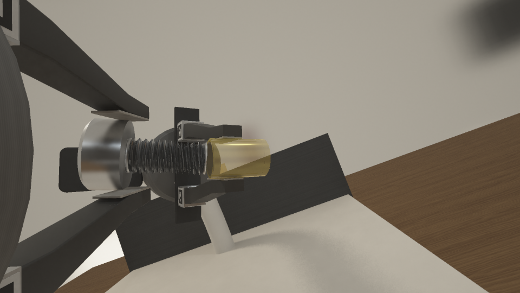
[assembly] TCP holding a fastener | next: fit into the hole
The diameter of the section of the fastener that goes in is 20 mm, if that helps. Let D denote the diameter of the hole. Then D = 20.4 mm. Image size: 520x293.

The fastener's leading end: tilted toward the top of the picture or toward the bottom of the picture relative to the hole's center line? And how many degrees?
down, 4°
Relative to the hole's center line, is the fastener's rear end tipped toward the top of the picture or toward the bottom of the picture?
up
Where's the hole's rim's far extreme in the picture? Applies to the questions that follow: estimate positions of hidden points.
[206, 158]
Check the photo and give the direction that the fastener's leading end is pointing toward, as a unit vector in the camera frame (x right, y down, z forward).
[0.95, 0.06, 0.30]
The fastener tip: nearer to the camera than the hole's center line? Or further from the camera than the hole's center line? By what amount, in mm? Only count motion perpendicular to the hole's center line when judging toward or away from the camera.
Hard to tell from this view: probably between 2.0 mm further and 15.0 mm further. A closer look or another angle would help.
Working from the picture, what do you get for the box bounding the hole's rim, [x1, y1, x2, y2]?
[206, 141, 213, 176]
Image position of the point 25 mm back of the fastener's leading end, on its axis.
[161, 156]
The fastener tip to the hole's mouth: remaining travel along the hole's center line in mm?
1.2 mm
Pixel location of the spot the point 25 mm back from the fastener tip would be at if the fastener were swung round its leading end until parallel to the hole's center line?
[161, 159]
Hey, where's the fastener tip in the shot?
[206, 158]
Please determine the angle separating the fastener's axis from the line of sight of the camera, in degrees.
85°
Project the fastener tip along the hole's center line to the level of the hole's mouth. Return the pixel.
[208, 158]
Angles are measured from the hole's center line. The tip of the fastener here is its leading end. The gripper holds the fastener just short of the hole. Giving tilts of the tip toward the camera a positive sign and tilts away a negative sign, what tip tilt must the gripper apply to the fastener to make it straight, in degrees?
-5°
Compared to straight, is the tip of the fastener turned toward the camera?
Yes
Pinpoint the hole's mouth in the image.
[209, 158]
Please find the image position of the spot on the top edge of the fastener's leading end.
[207, 143]
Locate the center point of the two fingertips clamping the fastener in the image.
[138, 153]
